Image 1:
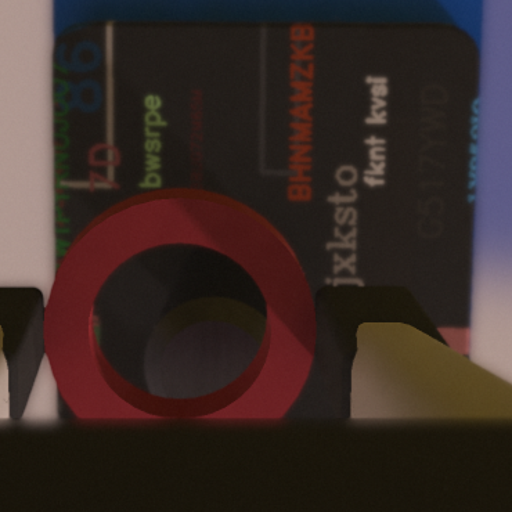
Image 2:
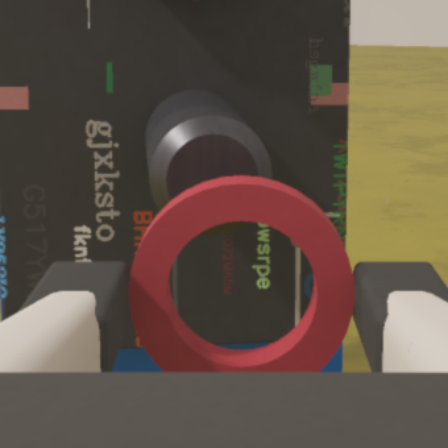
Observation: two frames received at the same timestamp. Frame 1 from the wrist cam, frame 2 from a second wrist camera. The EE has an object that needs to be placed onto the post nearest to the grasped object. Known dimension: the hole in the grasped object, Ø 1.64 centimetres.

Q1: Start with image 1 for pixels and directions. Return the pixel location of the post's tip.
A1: x=214, y=373
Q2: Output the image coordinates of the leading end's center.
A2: x=179, y=315
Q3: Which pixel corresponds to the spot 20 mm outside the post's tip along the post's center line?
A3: x=194, y=452
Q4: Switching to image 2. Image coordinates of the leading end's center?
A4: x=241, y=281
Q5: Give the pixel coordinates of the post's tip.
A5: x=212, y=179
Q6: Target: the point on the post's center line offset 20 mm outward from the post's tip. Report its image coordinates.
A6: x=229, y=218
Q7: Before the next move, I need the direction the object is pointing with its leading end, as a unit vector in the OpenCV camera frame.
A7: [0.00, -0.15, 0.99]
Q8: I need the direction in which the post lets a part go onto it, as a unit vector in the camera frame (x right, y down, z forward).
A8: [-0.12, -0.16, 0.98]
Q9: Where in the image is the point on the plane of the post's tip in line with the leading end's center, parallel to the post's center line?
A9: x=231, y=254
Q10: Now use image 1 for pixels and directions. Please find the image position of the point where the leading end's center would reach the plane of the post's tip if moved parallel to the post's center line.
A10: x=192, y=284
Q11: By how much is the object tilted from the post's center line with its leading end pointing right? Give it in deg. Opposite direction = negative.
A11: -7
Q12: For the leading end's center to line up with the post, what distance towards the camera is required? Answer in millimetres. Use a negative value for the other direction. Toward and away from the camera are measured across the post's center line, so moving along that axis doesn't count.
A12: -8.5
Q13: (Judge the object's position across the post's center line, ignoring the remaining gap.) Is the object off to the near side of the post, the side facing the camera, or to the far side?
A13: near
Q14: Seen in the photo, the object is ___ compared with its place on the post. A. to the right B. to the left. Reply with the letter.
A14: B
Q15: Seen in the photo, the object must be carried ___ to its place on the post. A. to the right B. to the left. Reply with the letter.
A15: A
